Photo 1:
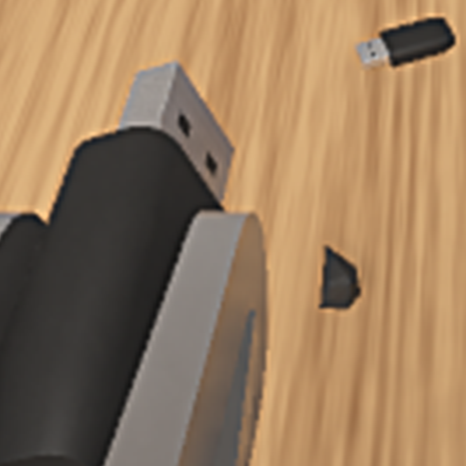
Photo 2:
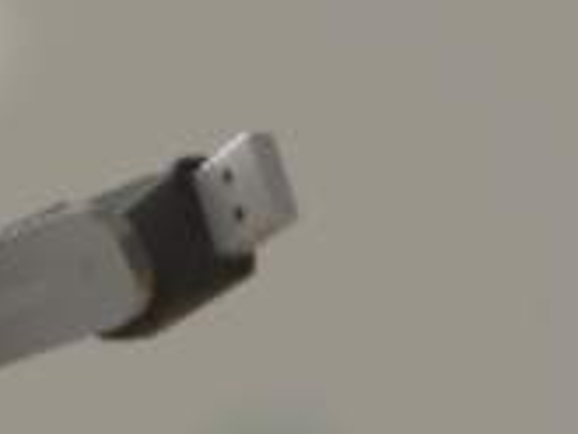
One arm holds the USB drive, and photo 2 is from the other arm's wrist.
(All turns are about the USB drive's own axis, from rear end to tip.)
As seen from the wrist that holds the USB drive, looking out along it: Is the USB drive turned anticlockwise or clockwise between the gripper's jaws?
anticlockwise
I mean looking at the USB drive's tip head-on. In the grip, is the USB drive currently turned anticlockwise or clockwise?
clockwise
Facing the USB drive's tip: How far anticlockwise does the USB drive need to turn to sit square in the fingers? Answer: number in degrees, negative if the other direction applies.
20
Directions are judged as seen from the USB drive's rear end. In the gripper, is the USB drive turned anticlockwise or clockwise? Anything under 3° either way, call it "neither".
anticlockwise
